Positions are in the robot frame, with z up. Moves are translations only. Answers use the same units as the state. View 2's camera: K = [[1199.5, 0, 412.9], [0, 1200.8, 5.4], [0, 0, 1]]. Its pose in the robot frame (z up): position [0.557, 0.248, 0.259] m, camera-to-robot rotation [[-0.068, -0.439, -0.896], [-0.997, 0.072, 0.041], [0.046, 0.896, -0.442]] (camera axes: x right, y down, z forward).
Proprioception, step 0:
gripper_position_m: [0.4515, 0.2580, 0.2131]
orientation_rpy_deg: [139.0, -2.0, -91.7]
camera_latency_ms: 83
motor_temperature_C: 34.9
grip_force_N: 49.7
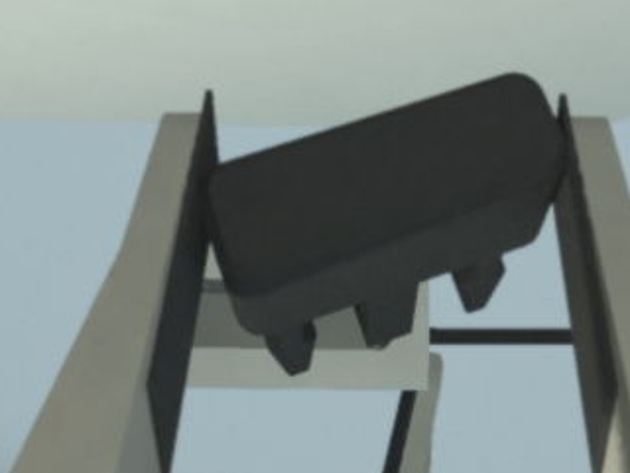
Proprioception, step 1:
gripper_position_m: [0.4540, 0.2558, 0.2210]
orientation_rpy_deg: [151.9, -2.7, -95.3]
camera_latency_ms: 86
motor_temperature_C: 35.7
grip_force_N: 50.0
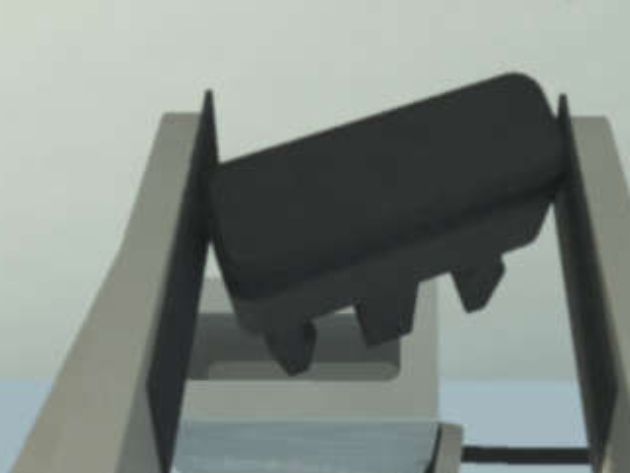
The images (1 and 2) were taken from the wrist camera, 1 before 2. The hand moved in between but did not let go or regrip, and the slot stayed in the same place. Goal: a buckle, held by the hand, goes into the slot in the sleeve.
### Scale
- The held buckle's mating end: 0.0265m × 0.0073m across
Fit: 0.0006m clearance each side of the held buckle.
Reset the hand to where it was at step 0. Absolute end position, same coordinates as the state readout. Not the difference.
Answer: [0.4515, 0.2580, 0.2131]
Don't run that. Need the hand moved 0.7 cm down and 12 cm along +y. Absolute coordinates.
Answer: [0.4540, 0.3758, 0.2140]
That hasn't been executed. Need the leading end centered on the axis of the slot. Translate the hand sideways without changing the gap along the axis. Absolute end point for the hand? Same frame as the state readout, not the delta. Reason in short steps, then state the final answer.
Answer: Now at [0.4540, 0.2558, 0.2210]
Move by [0.0010, 0.0111, -0.0011]
x: 0.4540 + 0.0010 = 0.4550
y: 0.2558 + 0.0111 = 0.2669
z: 0.2210 - 0.0011 = 0.2199
=> [0.4550, 0.2669, 0.2199]
